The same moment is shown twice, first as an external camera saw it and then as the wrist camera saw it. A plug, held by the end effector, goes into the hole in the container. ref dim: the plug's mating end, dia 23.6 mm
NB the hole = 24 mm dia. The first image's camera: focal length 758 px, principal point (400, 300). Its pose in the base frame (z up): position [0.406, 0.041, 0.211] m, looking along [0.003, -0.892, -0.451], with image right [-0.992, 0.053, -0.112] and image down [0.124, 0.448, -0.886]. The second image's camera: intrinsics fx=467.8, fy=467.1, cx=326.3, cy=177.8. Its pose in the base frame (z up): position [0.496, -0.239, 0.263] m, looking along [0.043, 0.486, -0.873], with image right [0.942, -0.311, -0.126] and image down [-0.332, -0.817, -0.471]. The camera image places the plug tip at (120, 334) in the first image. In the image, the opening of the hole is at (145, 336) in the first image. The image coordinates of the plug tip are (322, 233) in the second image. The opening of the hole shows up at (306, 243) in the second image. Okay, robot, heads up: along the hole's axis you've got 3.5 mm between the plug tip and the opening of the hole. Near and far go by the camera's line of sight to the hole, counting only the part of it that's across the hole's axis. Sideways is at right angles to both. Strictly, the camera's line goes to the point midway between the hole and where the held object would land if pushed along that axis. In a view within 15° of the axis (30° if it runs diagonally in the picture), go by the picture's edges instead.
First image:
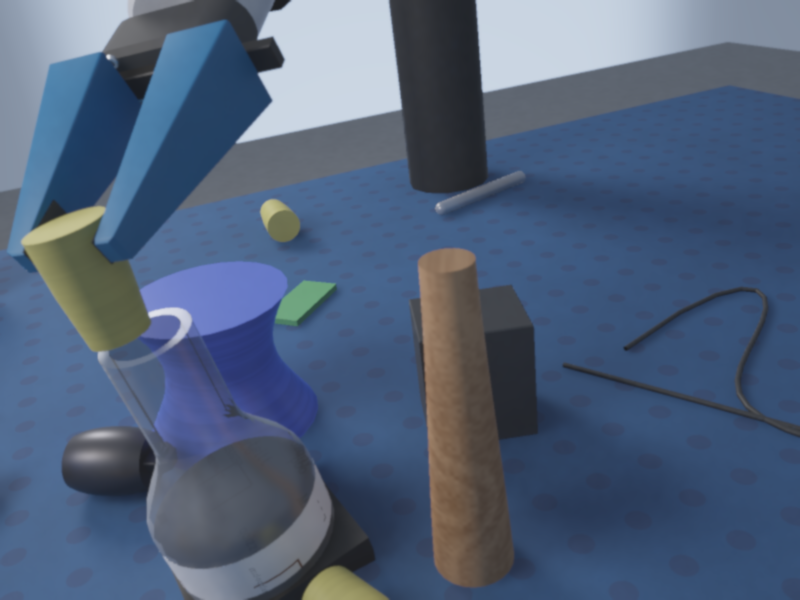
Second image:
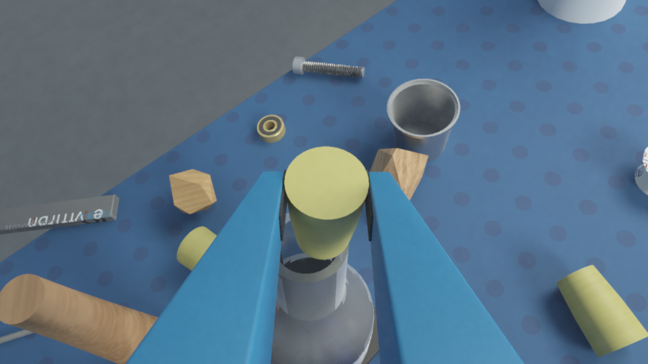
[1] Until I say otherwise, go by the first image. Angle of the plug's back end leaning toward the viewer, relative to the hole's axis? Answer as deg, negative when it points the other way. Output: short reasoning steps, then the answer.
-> If it were straight, the plug would be seen about 65° from end-on
It's seen about 70° from end-on
Its back end leans 70 - 65 = 5° away from the viewer, so its tip points toward the viewer
Answer: -5

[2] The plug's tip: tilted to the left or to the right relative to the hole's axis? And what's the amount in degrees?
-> Left, 2 deg

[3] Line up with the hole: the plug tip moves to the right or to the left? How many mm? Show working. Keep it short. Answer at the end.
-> Tip at (120, 334), hole at (145, 336)
Gap along the axis ≈ 3.5 mm
Pushed straight in, it lands at (126, 342)
Its miss has a component of 19.4 px to the left
Scale that way ≈ 3.33 px/mm
Offset = 19.4 / 3.33 = 5.8 mm
Answer: Right, 5.8 mm
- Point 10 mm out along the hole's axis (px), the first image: (130, 311)
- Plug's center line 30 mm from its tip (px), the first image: (76, 249)
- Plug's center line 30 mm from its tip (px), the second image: (325, 194)
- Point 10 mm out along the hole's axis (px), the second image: (306, 230)
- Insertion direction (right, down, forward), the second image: [0.00, 0.59, 0.81]
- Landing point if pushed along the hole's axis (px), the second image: (322, 238)

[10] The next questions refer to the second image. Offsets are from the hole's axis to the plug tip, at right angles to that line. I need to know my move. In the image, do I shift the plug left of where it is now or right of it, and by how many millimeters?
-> Left of it, 6.0 mm

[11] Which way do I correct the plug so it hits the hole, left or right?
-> left
